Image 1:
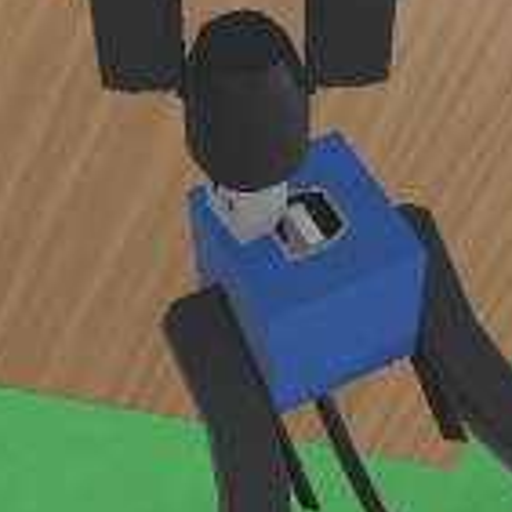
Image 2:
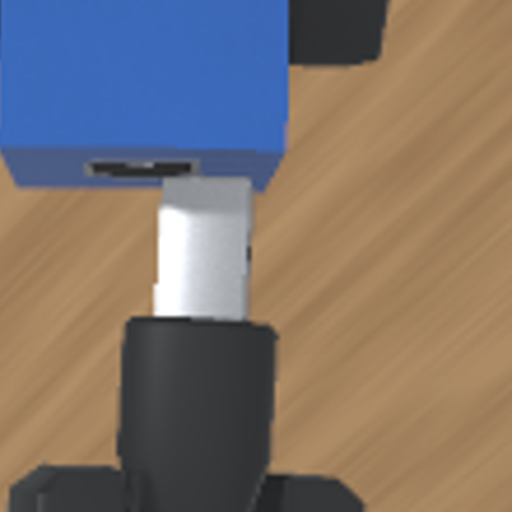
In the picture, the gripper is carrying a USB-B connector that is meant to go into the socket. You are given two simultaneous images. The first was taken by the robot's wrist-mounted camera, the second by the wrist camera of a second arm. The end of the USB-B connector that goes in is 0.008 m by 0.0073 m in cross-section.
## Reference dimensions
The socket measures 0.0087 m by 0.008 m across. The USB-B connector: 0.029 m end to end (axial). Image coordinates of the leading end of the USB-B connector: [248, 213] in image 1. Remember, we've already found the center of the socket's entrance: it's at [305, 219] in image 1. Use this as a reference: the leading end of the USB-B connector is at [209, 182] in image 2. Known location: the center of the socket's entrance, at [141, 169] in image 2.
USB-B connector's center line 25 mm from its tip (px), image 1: [245, 69]
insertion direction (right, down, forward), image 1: [0.03, 0.38, 0.93]
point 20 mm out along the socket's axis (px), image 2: [136, 411]
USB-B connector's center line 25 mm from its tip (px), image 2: [193, 476]
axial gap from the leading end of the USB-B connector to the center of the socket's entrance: 0.3 mm
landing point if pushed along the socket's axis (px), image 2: [209, 178]
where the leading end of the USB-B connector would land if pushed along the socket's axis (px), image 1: [248, 214]
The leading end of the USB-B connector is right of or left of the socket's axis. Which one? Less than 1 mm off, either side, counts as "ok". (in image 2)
right
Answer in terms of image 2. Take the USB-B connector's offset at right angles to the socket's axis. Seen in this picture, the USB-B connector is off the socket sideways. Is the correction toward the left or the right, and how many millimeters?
Toward the left, 5.7 mm
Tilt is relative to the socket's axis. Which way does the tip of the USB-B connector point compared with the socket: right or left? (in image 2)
Right
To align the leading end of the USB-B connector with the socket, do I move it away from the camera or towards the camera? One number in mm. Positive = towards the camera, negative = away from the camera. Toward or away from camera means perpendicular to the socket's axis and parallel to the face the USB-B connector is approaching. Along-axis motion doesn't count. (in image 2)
4.1
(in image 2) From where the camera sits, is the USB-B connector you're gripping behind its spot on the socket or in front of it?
Behind
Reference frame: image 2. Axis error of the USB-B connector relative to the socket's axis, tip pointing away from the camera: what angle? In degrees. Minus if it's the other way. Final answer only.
-1
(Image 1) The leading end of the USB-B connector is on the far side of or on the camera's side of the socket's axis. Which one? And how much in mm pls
far side, 1.1 mm
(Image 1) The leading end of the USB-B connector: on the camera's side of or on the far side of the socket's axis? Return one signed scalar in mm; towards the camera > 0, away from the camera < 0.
-1.1
